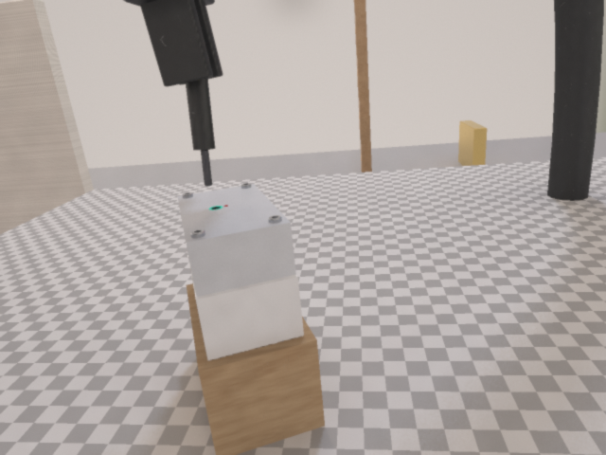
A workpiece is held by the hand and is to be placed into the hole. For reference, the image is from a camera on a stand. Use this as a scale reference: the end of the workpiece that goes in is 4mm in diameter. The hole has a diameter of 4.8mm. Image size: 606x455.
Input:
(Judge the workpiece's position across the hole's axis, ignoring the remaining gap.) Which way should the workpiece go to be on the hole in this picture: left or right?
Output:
right
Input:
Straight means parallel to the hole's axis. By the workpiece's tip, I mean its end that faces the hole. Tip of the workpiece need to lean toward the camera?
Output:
No
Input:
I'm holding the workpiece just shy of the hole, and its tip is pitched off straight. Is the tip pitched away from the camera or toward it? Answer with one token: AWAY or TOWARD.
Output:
TOWARD
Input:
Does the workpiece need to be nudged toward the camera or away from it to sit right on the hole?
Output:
Toward it
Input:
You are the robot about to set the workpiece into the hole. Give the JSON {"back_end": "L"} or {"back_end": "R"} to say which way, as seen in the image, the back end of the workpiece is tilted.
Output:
{"back_end": "R"}
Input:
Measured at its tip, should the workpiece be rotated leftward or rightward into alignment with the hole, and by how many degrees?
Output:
Rightward, 3°
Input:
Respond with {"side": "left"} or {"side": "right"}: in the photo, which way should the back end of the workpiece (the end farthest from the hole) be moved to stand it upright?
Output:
{"side": "left"}
